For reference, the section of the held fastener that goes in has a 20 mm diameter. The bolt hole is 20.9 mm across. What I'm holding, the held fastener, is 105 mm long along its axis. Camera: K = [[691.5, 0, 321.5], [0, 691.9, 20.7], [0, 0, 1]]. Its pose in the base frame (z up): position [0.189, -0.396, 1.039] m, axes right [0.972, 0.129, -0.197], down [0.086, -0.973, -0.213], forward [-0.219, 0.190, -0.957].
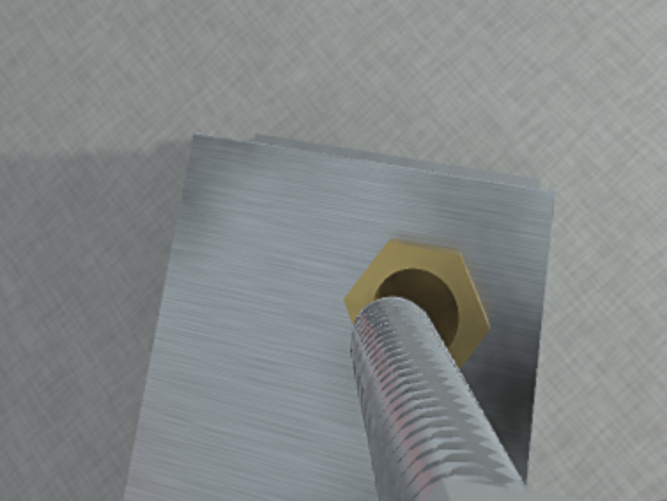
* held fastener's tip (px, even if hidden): (391, 339)
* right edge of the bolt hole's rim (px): (458, 315)
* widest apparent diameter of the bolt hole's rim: 94 px
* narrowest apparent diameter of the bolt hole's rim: 85 px
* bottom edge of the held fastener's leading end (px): (392, 380)
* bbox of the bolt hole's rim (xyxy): [371, 268, 459, 360]
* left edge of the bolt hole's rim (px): (371, 312)
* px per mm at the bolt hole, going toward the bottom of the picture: 4.4

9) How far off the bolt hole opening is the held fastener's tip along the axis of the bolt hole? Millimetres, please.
Hard to tell when looking along the axis: probably 0 to 17 mm. A look from the side would help.
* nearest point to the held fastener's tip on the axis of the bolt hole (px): (412, 320)
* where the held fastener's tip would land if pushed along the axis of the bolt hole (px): (395, 332)

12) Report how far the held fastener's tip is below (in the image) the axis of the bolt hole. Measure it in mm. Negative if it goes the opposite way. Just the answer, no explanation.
4.2

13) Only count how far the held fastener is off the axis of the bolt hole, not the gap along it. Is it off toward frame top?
No

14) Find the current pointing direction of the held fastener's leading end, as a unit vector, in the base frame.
[-0.23, 0.07, -0.97]

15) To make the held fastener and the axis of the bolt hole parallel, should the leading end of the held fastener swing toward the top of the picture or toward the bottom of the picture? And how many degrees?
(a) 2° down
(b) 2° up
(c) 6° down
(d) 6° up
c

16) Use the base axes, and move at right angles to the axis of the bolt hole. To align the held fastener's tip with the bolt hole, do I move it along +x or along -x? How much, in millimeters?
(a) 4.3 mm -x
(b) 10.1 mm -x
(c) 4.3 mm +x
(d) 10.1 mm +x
c

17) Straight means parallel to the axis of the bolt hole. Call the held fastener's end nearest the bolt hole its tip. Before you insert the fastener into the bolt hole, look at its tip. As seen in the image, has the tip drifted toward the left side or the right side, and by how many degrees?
The left side, 13 degrees

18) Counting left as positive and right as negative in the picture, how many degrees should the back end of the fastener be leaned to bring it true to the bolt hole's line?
13°

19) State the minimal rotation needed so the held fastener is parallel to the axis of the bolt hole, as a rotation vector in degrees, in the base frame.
[-4, -14, 0]

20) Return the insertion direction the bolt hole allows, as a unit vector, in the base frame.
[0.00, 0.00, -1.00]
